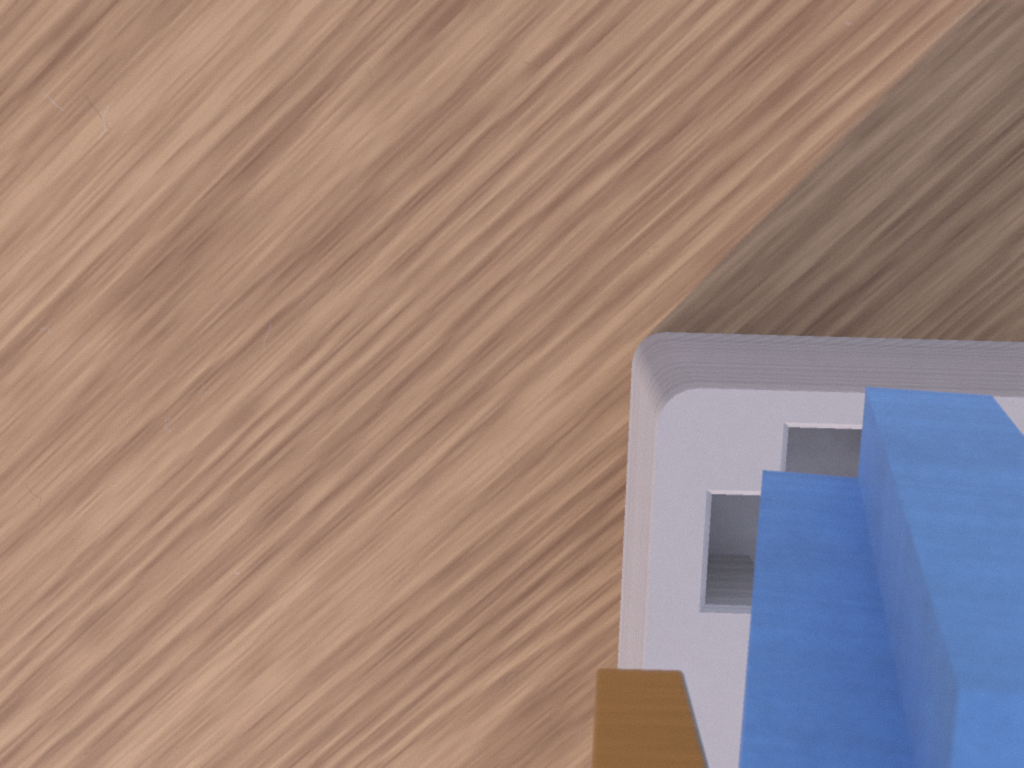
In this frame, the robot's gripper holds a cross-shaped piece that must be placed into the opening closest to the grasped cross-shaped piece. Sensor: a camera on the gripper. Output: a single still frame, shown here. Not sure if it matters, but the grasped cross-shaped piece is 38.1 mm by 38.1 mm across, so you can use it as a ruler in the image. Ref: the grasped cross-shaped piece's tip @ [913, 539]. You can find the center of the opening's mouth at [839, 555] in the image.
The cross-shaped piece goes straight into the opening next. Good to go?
Not yet. Swing the cross-shaped piece's back end 12° right, pivoting on its tip. Shift the cross-shaped piece 2.7 mm right and 18.8 mm down in the image. Then guide it straight in.
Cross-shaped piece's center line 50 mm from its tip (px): [971, 726]
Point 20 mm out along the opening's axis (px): [872, 603]
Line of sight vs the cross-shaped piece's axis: 19°
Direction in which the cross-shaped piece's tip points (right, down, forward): [0.22, -0.20, 0.96]
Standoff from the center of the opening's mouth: 44.2 mm
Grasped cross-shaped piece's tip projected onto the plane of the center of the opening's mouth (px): [828, 445]
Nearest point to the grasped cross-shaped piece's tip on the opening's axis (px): [924, 677]
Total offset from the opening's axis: 19.0 mm
